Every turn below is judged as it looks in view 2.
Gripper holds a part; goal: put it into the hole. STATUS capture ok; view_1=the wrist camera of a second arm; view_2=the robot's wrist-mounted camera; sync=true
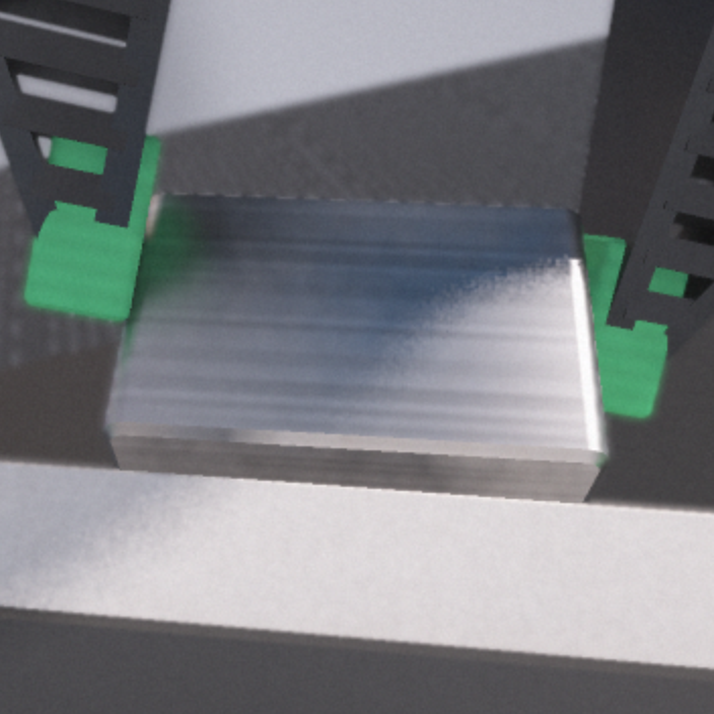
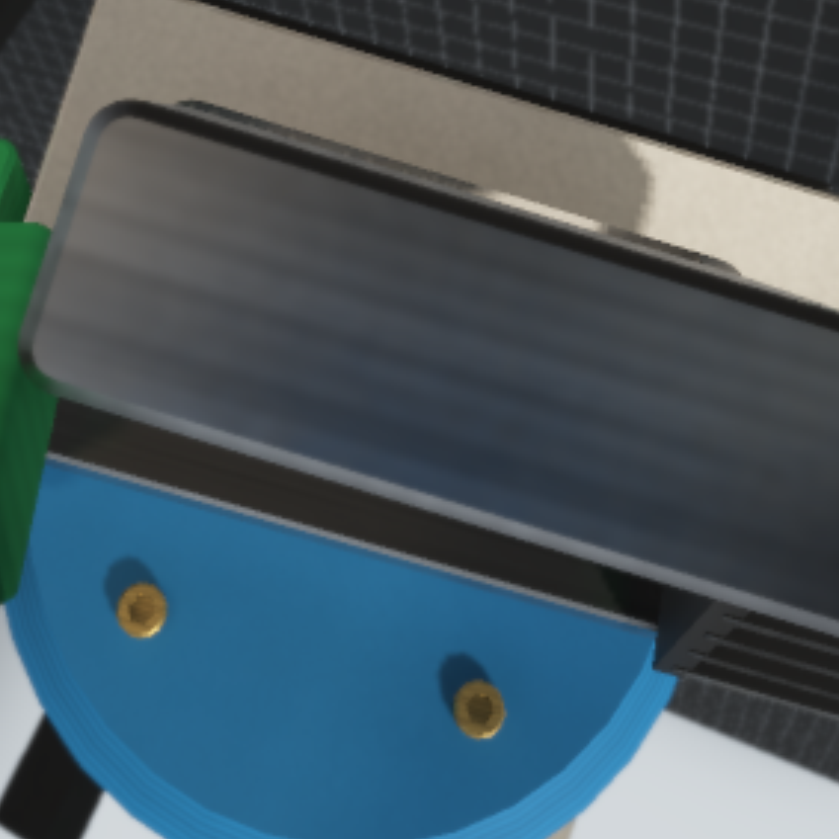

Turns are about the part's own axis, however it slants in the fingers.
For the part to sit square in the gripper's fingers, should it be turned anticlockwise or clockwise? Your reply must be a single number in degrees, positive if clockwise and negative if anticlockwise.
-17

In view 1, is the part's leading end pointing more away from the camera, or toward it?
toward
